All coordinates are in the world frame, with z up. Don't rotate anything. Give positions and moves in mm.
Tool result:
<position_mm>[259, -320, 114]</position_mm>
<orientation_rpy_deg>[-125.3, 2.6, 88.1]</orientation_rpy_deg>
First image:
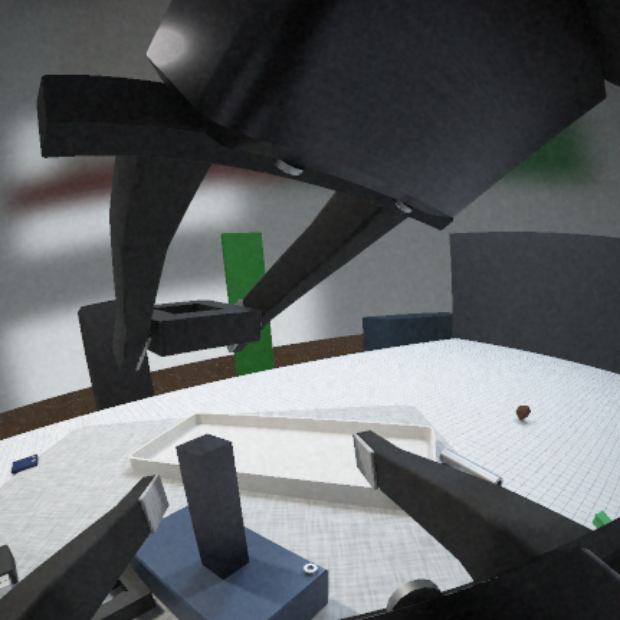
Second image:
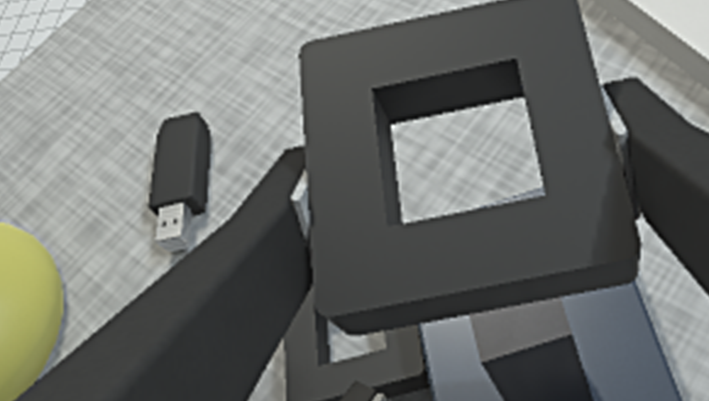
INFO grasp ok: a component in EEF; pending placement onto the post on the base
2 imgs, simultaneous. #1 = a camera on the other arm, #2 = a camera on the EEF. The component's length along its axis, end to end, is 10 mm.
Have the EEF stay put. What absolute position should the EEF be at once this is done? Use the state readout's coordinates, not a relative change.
[259, -320, 114]
